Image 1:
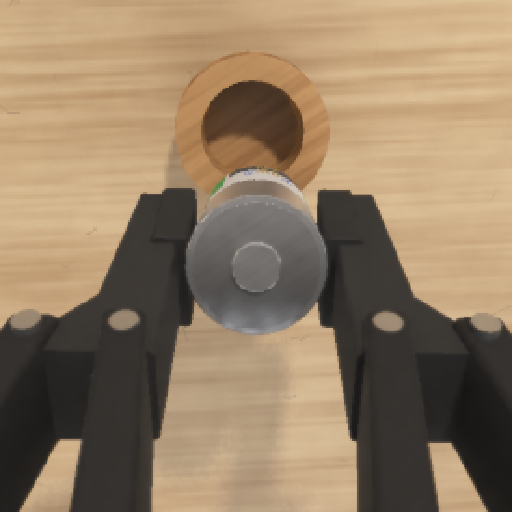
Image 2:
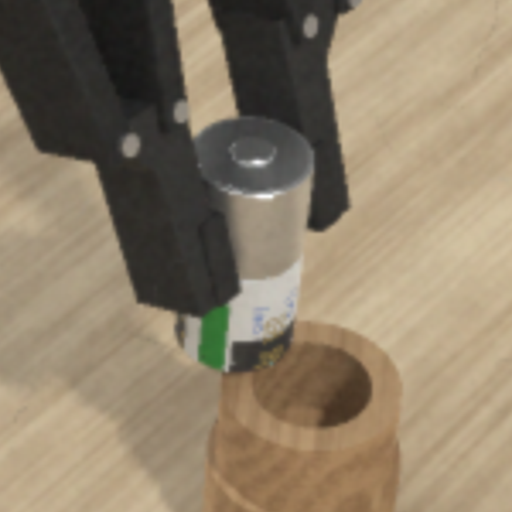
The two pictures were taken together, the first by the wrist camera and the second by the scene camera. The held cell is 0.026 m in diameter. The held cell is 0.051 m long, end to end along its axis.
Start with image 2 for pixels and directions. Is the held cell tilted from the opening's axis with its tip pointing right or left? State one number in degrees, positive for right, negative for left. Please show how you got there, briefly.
Tip at (233, 332)
50 mm back along its center line: (252, 154)
If it were straight, that would be at (247, 157)
The difference has a component of 4.3 px right
At about 4.86 px/mm, that's 4.3 / 4.86 = 0.9 mm
Its rear end leans asin(0.9 / 50) = 1° that way, so its tip points left
=> -1

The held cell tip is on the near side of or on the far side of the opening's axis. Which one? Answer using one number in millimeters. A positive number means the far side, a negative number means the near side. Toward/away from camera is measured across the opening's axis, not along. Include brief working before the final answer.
Tip at (233, 332), opening at (311, 384)
Gap along the axis ≈ 2.2 mm
Pushed straight in, it lands at (233, 339)
Its miss has a component of 37.0 px to the far side
Scale that way ≈ 3.21 px/mm
Offset = 37.0 / 3.21 = 11.5 mm
=> +11.5

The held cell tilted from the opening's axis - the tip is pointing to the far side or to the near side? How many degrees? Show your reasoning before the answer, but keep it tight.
If it were straight, the held cell would be seen about 46° from end-on
It's seen about 47° from end-on
Its rear end leans 47 - 46 = 1° to the far side, so its tip points to the near side
=> 1° to the near side

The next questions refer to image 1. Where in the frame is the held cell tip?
(256, 216)

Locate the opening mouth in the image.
(252, 132)

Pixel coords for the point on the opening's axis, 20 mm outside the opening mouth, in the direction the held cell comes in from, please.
(254, 137)

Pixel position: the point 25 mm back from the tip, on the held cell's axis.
(256, 237)

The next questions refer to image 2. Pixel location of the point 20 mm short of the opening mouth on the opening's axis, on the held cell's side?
(319, 318)

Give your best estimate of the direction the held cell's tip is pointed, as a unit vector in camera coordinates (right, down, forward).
[-0.09, 0.71, 0.70]

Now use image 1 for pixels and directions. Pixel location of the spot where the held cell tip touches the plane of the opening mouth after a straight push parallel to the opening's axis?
(256, 214)

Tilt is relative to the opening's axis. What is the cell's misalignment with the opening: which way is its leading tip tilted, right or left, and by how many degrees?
Right, 2 degrees

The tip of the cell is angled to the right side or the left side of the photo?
It is angled to the right side.
